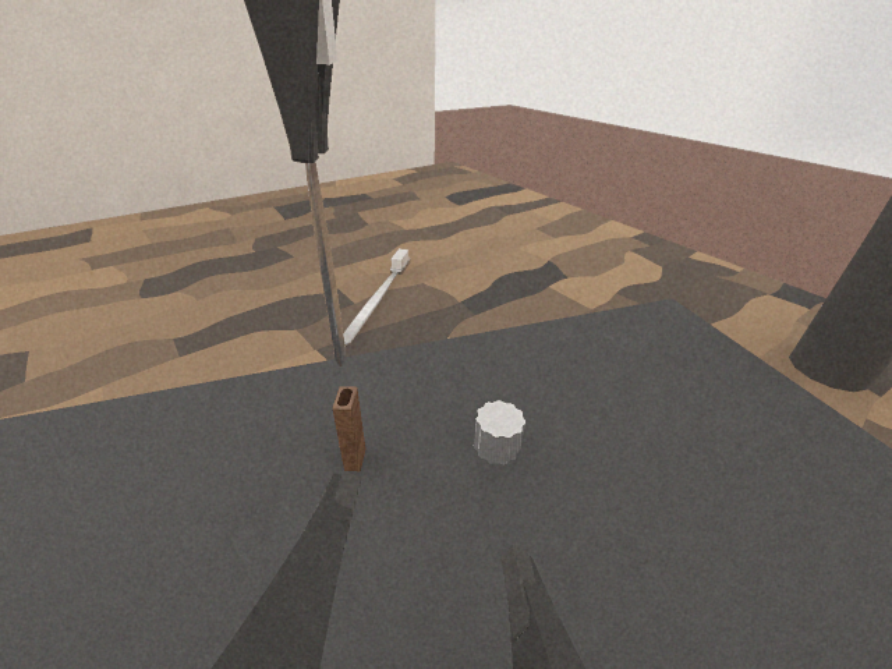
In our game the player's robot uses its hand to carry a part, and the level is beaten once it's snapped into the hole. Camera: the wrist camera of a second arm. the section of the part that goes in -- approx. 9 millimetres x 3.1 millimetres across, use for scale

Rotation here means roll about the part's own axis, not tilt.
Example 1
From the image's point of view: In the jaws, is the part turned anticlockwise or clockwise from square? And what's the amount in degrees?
0.0 degrees
